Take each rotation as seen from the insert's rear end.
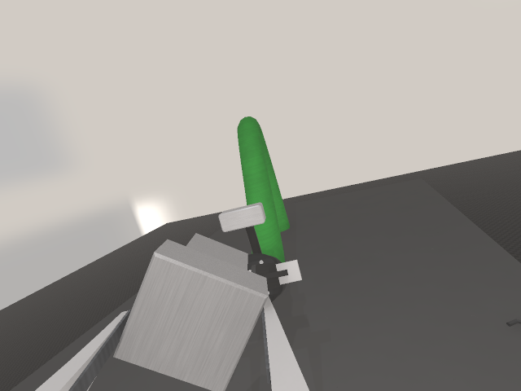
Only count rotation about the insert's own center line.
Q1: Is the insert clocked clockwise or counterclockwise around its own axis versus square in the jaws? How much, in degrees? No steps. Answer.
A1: clockwise, 29.0 degrees
